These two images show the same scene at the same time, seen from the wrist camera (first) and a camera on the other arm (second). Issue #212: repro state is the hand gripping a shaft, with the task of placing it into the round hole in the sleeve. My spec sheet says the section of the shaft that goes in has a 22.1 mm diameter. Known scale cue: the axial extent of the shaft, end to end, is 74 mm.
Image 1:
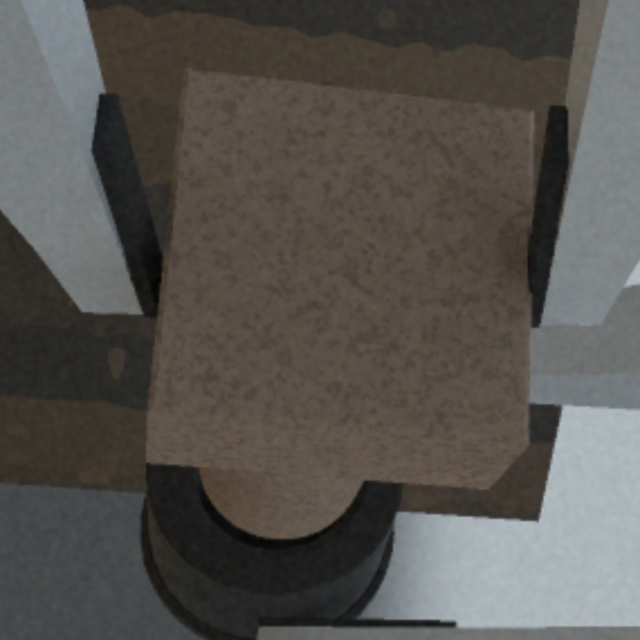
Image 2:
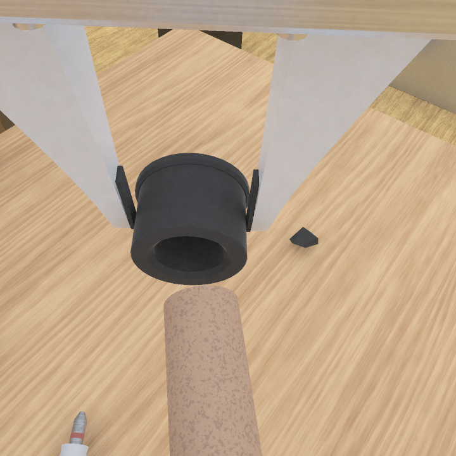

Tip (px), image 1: (282, 457)
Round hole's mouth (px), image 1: (276, 469)
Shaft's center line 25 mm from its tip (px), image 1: (300, 404)
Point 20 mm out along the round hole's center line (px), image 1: (284, 414)
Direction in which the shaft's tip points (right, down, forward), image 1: [-0.19, 0.34, 0.92]
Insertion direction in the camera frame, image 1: [-0.15, 0.45, 0.88]
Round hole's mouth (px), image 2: (189, 259)
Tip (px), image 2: (201, 303)
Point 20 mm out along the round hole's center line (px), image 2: (185, 318)
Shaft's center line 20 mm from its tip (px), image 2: (207, 370)
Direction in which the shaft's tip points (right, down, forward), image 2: [-0.13, -0.80, 0.59]
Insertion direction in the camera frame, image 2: [0.00, -0.82, 0.57]
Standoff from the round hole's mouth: 15.4 mm
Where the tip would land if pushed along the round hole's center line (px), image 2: (202, 259)
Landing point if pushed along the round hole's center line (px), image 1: (276, 497)

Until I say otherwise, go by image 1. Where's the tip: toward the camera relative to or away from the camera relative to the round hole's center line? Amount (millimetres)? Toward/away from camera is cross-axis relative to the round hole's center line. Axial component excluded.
4.2 mm toward

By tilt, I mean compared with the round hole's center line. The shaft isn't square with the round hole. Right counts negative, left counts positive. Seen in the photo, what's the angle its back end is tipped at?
-3°

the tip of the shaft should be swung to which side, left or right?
right

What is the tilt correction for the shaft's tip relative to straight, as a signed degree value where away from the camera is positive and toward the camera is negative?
-7°

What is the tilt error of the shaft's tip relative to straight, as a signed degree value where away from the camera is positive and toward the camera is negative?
+7°

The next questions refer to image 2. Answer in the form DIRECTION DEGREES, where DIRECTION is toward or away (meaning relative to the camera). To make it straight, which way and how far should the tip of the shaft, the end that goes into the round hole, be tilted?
toward 3

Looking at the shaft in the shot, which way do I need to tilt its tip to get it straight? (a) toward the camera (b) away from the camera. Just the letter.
a

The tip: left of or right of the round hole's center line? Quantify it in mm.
4.2 mm right

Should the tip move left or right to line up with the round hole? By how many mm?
4.2 mm left
